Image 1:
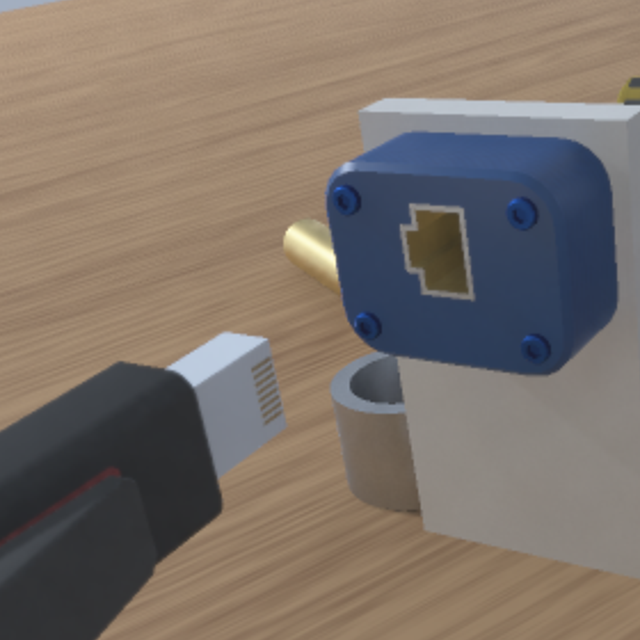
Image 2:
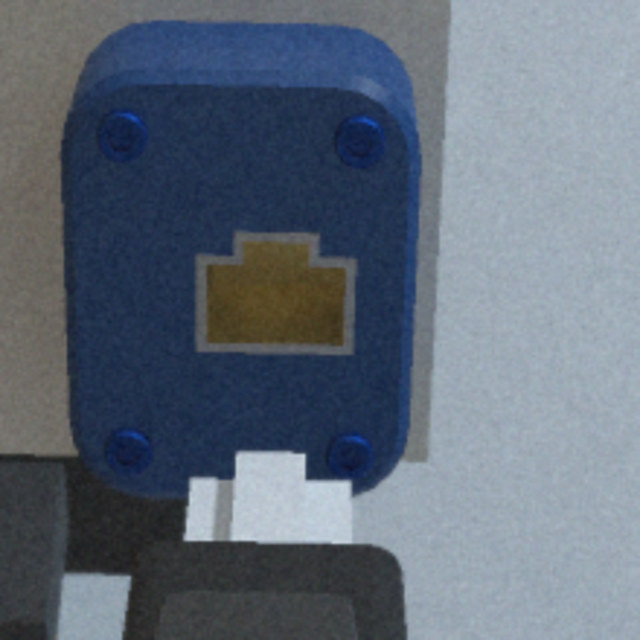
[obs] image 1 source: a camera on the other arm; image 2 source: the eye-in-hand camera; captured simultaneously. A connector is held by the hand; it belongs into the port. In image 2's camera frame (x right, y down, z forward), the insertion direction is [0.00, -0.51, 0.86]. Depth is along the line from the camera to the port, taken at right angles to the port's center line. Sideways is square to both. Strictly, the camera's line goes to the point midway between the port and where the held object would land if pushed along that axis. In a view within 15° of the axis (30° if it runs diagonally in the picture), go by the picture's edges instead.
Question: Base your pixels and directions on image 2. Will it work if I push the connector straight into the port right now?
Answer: Yes. It's lined up and straight, so slide it straight in.
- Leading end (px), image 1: (257, 378)
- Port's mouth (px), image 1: (442, 252)
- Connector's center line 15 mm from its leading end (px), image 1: (170, 438)
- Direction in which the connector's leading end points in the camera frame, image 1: [0.48, -0.46, 0.75]
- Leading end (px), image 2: (270, 519)
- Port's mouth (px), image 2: (275, 305)
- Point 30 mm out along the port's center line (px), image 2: (270, 444)
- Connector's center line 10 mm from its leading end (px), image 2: (268, 582)
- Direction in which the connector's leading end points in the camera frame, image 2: [0.00, -0.51, 0.86]
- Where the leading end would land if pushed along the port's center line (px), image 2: (277, 308)
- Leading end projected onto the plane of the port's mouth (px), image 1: (443, 251)
